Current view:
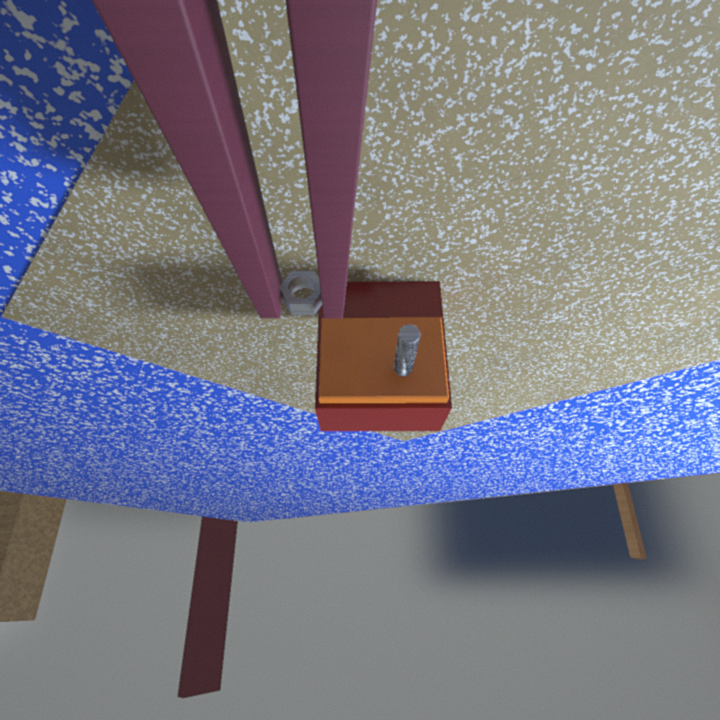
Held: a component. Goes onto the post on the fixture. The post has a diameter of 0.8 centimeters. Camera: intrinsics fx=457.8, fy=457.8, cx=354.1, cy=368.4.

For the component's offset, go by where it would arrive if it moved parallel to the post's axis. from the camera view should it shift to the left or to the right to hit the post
to the right

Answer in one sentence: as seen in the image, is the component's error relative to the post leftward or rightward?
Its error is leftward.

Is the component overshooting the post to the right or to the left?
left

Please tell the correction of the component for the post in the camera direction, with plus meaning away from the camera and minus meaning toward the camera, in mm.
-5.9 mm
